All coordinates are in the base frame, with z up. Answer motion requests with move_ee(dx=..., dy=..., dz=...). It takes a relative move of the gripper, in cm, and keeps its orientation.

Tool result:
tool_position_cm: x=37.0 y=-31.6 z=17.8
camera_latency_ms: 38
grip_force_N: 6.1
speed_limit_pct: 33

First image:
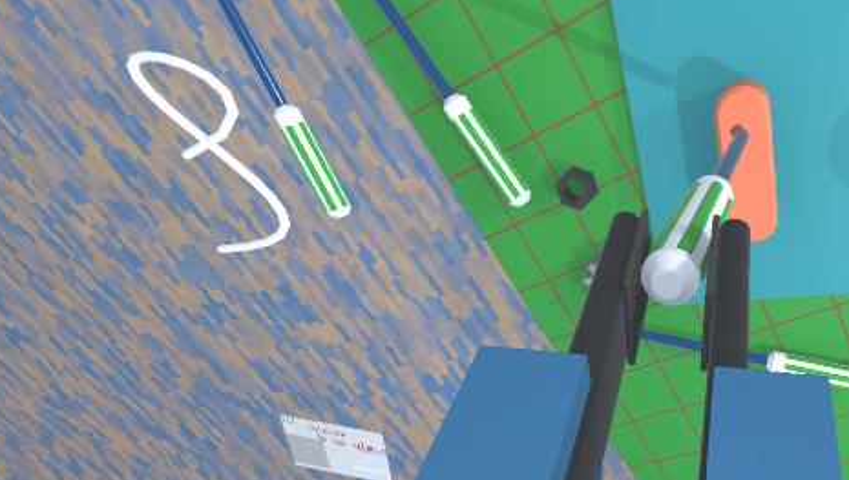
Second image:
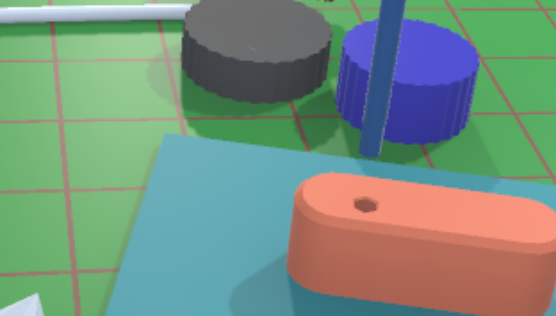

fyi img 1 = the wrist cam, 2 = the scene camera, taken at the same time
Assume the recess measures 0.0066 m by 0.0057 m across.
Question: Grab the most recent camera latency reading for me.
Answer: 38 ms
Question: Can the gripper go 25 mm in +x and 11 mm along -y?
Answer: move_ee(dx=2.5, dy=-1.1, dz=0.0)
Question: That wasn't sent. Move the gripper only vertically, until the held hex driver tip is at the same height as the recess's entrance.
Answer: move_ee(dx=0.0, dy=0.0, dz=-1.4)
